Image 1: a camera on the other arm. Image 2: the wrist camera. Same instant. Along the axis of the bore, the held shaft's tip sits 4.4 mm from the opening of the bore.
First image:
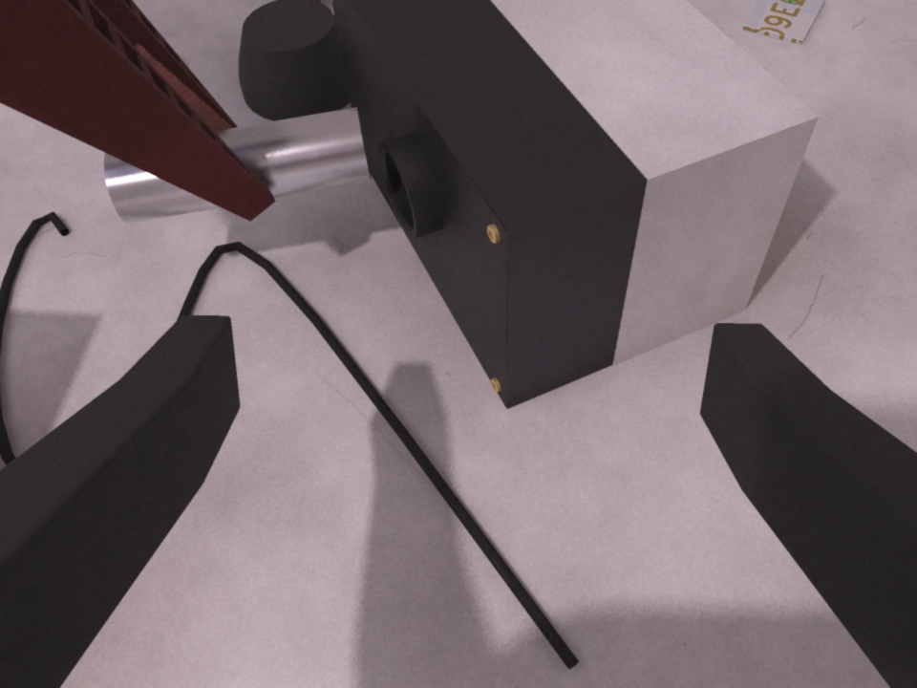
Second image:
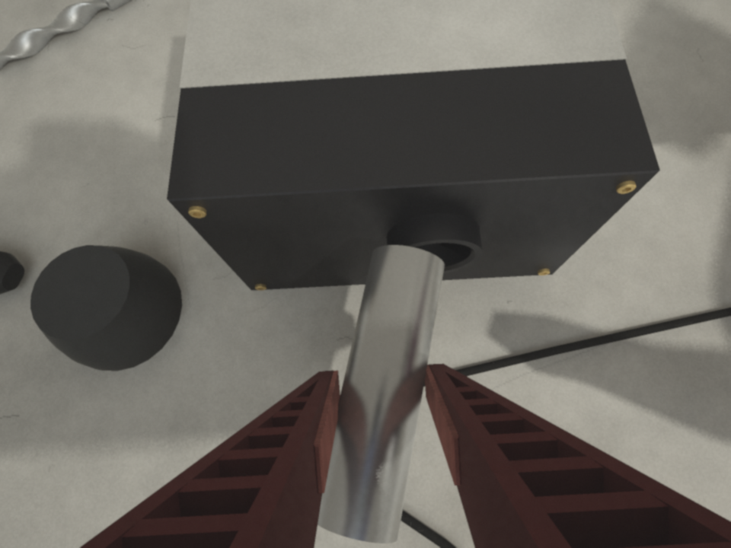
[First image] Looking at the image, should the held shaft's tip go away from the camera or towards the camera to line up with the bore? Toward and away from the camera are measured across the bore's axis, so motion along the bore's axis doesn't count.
away

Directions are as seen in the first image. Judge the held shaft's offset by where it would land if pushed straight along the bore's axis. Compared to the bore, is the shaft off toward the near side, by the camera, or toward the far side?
Toward the near side, 1 mm.

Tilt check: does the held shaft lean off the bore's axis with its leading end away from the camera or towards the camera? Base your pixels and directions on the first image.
towards

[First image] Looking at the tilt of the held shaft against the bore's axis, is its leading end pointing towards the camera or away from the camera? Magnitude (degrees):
towards, 12°

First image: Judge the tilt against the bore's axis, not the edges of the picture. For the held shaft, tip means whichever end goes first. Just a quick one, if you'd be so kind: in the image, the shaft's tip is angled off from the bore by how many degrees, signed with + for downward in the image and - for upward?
+9°

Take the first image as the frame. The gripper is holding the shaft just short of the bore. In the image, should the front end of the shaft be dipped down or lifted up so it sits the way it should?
up
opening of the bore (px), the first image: [396, 191]
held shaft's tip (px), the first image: [364, 144]
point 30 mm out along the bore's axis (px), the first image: [291, 228]
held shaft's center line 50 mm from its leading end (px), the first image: [176, 176]
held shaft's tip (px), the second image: [408, 260]
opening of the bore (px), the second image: [434, 259]
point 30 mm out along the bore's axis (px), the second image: [445, 361]
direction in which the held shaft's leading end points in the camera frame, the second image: [0.21, -0.93, 0.30]
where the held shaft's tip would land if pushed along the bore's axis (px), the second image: [406, 245]
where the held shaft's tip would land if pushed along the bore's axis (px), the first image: [379, 139]
